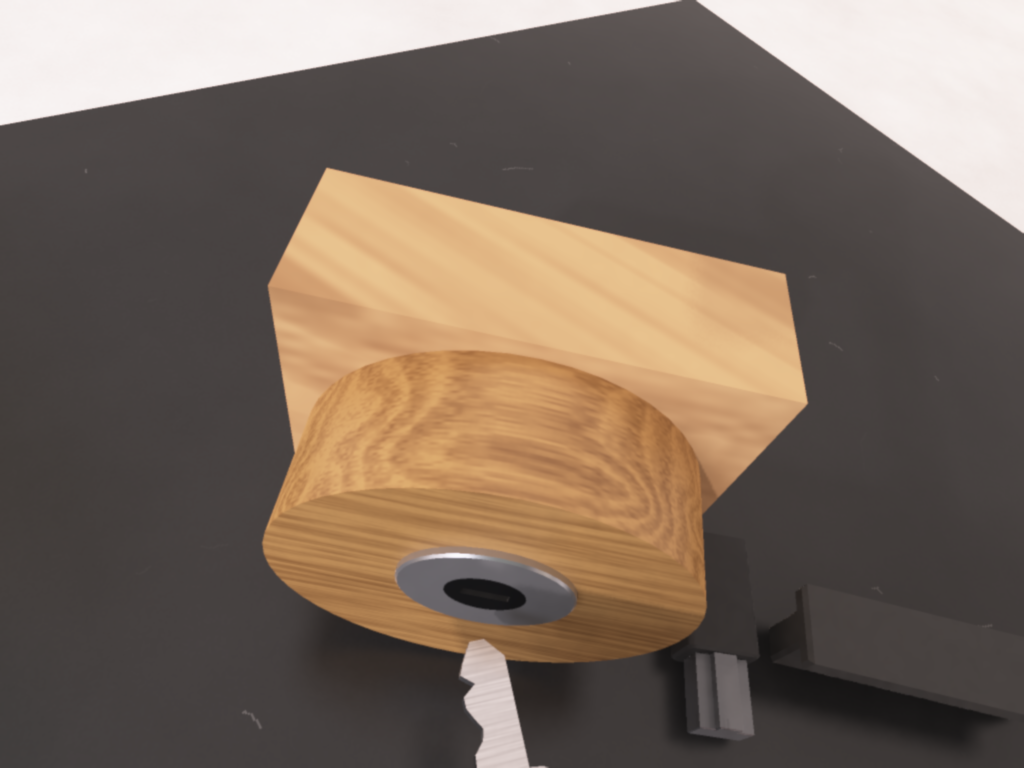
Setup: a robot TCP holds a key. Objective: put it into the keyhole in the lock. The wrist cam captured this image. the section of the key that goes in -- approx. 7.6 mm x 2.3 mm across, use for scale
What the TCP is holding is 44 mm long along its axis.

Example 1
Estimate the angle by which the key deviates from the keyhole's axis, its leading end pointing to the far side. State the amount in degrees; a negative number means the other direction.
-1.8
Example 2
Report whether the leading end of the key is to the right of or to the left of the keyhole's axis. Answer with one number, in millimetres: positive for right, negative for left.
0
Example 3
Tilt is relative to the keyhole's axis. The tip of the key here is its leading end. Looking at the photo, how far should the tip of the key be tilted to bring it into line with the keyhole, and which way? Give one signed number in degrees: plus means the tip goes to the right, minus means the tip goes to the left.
21.2°
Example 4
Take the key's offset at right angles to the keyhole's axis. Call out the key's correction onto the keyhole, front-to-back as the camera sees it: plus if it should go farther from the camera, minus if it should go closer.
-1 mm
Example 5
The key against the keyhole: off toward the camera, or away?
away
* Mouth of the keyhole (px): (484, 594)
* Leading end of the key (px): (475, 642)
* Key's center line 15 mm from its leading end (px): (496, 748)
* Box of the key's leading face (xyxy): [467, 639, 483, 645]
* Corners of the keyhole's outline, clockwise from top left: (461, 587), (510, 596), (507, 602), (459, 592)
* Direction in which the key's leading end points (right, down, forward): [-0.24, -0.81, 0.54]
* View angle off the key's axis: 77.0 degrees
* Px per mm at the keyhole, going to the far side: 2.2
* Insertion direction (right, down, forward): [0.13, -0.79, 0.60]
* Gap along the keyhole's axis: 7 mm
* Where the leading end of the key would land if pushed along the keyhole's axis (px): (482, 597)
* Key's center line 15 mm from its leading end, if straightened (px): (458, 749)
